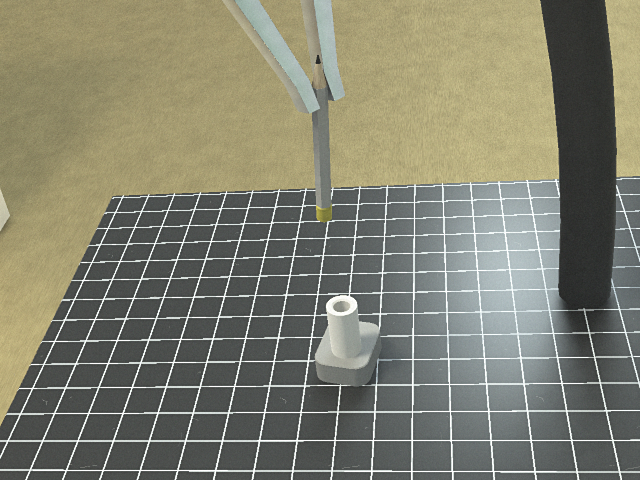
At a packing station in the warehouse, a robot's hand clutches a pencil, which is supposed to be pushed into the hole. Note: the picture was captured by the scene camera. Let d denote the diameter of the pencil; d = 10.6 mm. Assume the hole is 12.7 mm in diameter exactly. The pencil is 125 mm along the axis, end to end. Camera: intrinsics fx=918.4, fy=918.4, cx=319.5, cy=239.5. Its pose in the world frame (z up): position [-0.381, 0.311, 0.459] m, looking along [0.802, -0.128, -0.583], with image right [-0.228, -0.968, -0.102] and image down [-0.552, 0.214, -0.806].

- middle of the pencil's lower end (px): [324, 218]
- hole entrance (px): [341, 305]
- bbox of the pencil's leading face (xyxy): [318, 214, 330, 222]
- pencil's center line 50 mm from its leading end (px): [322, 158]
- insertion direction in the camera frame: [0.10, 0.81, 0.58]
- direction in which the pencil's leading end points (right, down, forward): [0.03, 0.76, 0.65]
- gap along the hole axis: 71 mm
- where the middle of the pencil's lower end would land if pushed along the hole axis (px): [334, 298]
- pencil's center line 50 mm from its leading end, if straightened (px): [316, 155]
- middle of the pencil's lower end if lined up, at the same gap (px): [332, 224]
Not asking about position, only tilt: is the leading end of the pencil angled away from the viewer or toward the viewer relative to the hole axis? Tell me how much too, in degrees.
away, 4.9°
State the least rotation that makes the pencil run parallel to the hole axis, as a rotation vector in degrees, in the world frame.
[-3, 5, 0]
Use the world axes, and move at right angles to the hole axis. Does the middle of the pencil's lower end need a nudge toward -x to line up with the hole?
yes
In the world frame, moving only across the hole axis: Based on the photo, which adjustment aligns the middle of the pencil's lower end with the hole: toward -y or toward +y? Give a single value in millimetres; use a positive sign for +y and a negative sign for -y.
-3
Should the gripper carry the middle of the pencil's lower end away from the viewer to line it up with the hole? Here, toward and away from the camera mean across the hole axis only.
no
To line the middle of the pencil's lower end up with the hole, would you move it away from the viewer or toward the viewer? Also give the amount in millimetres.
toward, 9 mm
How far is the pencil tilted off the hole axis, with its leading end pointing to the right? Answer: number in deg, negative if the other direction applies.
-3.6
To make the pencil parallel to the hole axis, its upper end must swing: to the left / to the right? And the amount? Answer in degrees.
left, 3.6°
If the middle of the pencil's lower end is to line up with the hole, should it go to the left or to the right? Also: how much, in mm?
right, 5 mm
